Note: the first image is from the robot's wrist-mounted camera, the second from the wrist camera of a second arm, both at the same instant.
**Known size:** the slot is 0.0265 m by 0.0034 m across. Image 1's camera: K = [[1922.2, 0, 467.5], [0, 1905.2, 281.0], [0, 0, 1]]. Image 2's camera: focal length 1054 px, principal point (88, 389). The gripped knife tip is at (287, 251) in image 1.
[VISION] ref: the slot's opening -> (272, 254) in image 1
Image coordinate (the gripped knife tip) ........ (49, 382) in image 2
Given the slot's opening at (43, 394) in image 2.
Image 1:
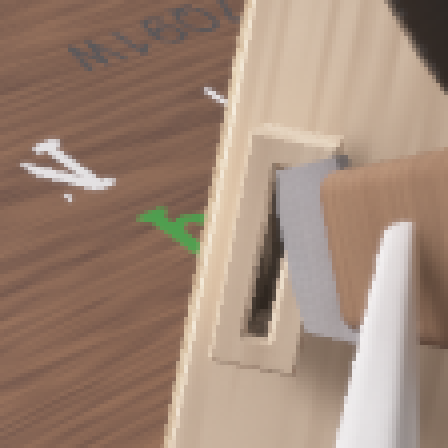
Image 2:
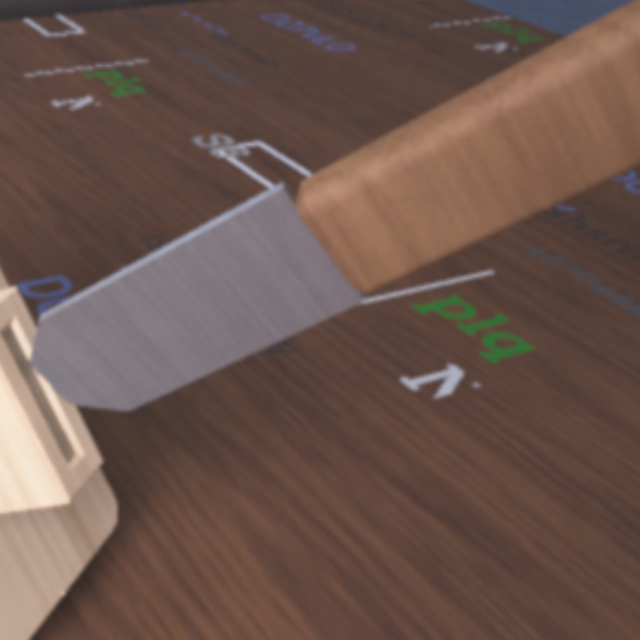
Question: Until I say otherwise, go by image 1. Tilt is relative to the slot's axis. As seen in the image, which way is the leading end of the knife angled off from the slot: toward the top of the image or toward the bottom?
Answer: bottom

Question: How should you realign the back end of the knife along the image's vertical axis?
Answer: Tilt it down

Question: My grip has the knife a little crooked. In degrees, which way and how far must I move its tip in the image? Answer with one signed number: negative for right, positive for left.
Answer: -13°

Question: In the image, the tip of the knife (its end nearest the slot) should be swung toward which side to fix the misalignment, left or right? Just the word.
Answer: right

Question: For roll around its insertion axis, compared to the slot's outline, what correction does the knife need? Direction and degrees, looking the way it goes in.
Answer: Clockwise 21°

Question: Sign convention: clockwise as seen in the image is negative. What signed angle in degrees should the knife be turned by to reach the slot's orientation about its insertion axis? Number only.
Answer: -21

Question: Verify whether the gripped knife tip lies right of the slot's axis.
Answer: yes

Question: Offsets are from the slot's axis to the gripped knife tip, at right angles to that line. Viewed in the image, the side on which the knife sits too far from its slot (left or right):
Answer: Right
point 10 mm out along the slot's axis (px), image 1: (267, 261)
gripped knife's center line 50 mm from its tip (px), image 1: (353, 250)
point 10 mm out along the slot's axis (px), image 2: (88, 384)
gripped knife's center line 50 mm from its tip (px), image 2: (302, 254)
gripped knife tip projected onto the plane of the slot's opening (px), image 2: (47, 383)
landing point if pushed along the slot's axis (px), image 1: (288, 250)
